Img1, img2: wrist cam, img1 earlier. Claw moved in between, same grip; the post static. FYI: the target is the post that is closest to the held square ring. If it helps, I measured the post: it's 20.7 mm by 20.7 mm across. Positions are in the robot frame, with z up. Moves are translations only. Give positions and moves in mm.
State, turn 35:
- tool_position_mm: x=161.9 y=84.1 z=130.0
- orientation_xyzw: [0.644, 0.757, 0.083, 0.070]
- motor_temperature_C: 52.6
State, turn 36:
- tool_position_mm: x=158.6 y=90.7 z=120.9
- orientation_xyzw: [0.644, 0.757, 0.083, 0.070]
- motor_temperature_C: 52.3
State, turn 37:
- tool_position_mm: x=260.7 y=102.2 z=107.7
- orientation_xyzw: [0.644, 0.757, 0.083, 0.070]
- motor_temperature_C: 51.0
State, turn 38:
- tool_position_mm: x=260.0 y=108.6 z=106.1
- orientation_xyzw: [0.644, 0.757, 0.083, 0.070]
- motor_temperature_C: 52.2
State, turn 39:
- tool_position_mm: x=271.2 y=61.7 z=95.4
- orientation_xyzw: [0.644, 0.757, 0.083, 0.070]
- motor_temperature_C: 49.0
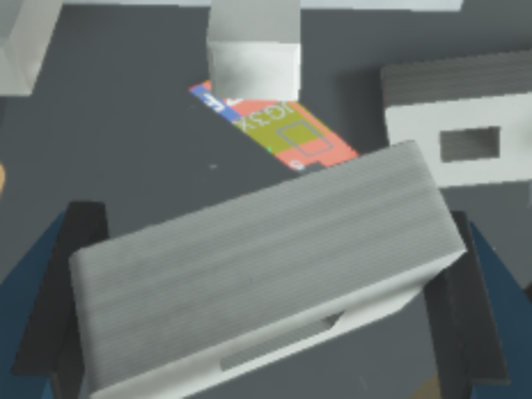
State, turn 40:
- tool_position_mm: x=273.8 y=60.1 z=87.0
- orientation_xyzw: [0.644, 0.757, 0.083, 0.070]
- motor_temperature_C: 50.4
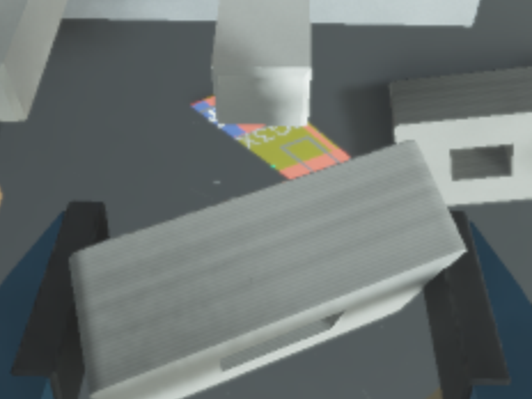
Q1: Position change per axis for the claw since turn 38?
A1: x=13.8 y=-48.5 z=-19.1
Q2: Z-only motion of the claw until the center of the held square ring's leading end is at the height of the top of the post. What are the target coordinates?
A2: x=273.8 y=60.1 z=57.2
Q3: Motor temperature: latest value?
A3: 50.4 C
